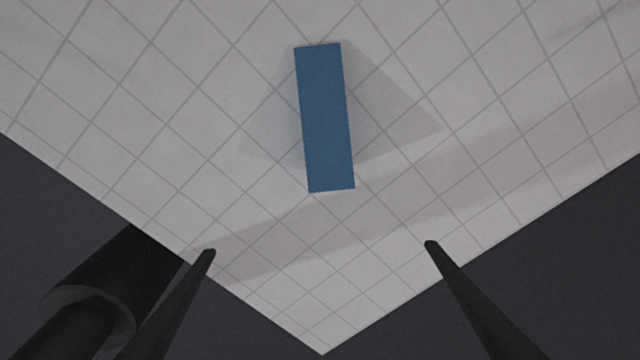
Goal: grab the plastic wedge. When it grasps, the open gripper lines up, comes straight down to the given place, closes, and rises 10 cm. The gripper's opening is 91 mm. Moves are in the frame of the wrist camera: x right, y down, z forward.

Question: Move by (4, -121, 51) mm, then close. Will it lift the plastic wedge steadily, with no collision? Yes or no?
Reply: No
